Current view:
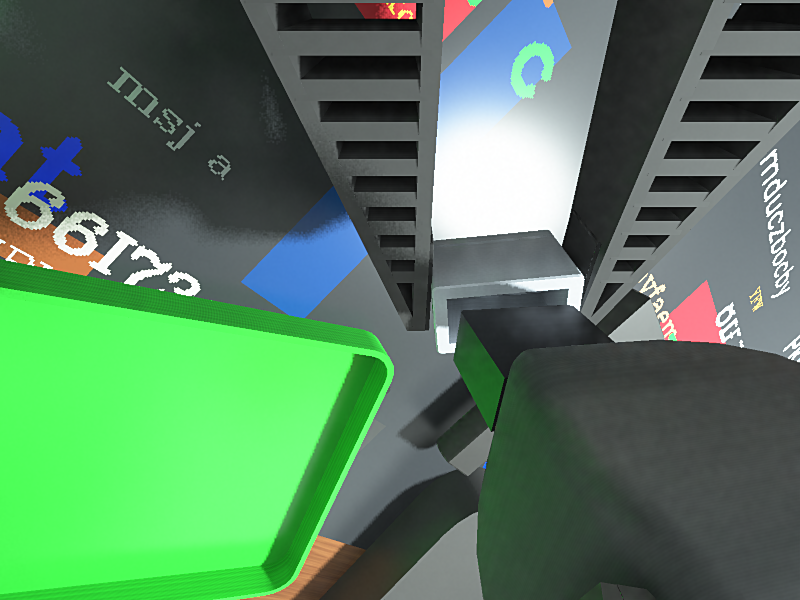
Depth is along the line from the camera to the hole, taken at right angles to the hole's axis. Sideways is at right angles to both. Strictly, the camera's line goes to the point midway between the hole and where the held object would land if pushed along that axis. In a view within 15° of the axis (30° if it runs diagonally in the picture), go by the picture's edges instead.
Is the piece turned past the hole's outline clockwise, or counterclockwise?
clockwise
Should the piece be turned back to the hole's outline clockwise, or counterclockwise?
counterclockwise
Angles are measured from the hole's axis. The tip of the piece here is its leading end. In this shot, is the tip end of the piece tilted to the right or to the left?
It's tilted to the left.
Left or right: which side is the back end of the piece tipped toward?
Right
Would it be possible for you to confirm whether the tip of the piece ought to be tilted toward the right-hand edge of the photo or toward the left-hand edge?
It ought to be tilted toward the right-hand edge.
